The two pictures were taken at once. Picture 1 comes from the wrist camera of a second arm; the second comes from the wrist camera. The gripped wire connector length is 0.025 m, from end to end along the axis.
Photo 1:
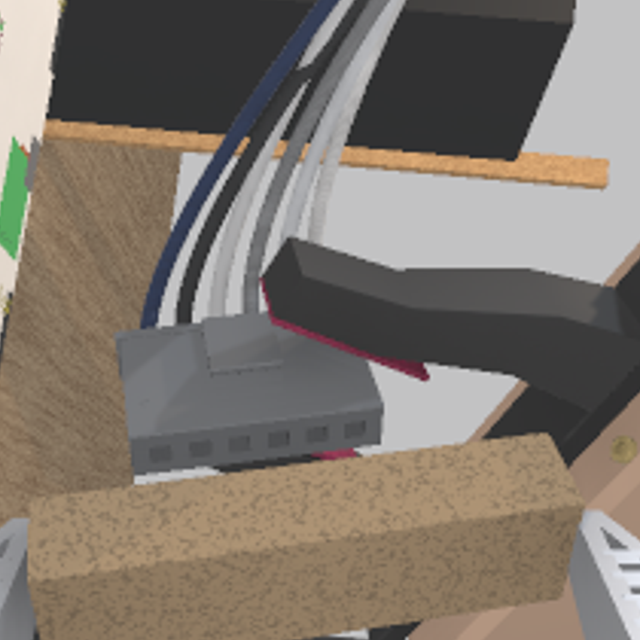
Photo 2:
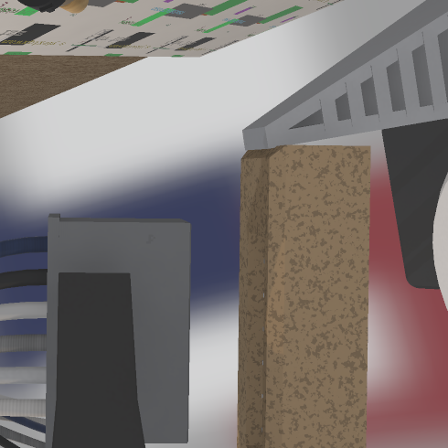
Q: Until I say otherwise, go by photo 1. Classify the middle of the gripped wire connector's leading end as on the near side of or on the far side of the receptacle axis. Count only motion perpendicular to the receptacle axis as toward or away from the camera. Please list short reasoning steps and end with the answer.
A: Photo 1: leading end at (259, 441), receptacle at (287, 513)
Photo 2: leading end at (185, 327), receptacle at (254, 346)
Let g be the gap along the axis, d the offset away from photo 1's camera, and s the offset to the right in photo 1
s ≈ -1.7 mm
In photo 1 it looks 11.5 mm out along the axis: 0.75 g - 0.66 d = 11.5
In photo 2 it looks 12.0 mm out along the axis: 0.96 g - 0.27 d + 0.13 s = 12.0
Solving: g = 11.5 mm, d = -4.3 mm
Final answer: near side

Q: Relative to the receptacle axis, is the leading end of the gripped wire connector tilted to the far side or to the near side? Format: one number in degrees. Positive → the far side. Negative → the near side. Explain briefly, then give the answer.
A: Leading end at (259, 441)
20 mm back along its center line: (240, 359)
If it were straight, that would be at (240, 359)
The difference has a component of 0.5 px to the near side
At about 4.56 px/mm, that's 0.5 / 4.56 = 0.1 mm
Its tail end leans asin(0.1 / 20) = 0° that way
Final answer: 0

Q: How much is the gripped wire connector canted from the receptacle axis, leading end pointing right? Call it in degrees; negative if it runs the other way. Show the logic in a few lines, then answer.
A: Leading end at (259, 441)
20 mm back along its center line: (240, 359)
If it were straight, that would be at (240, 359)
The difference has a component of 0.1 px right
At about 5.98 px/mm, that's 0.1 / 5.98 = 0.0 mm
Its tail end leans asin(0.0 / 20) = 0° that way
Final answer: 0

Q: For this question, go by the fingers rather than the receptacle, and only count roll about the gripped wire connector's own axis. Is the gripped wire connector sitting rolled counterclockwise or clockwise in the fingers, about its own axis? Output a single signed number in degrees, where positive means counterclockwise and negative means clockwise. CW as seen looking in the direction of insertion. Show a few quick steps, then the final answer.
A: Across its leading end, its midline runs from (130, 458) to (382, 426)
Square in the fingers, that would run from (144, 405) to (362, 474)
So it's rolled about 31° clockwise
Final answer: -31

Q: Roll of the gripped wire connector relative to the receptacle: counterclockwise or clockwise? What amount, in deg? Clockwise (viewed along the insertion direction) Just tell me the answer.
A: 0°

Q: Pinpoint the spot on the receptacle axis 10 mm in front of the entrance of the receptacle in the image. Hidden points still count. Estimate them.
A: (275, 465)

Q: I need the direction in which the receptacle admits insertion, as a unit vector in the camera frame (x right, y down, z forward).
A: [0.19, 0.61, -0.77]

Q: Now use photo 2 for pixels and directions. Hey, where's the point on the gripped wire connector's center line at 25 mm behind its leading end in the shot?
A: (49, 326)

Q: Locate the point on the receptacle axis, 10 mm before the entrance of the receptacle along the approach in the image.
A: (198, 345)

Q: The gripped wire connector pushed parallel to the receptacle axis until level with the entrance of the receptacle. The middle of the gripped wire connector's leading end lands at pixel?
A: (248, 327)

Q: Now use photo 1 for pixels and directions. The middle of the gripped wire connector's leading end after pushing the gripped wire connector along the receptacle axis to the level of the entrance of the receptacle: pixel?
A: (271, 497)

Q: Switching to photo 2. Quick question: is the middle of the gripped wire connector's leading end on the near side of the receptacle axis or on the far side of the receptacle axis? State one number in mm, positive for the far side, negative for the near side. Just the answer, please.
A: 3.2

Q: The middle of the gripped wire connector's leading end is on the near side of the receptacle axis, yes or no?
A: no
